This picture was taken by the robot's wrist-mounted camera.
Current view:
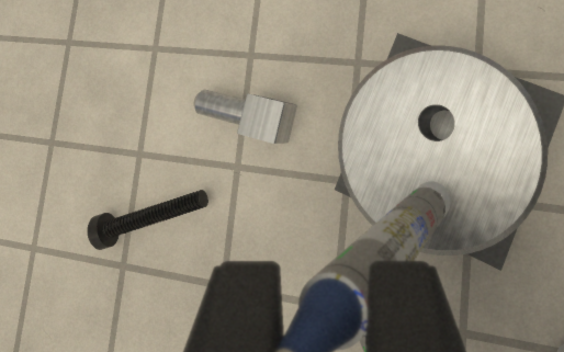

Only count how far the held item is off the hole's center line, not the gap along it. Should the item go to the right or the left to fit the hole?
It should go to the right.
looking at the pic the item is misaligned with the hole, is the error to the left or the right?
to the left
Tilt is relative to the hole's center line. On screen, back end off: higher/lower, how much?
Lower, 4°
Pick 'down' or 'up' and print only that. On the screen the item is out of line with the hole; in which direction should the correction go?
up
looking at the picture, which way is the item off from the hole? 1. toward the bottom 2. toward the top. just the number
1
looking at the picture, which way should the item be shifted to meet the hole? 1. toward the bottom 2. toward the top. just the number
2
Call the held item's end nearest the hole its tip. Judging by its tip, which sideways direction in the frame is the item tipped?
Right
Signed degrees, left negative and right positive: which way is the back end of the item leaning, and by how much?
-5°
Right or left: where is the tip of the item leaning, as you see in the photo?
right
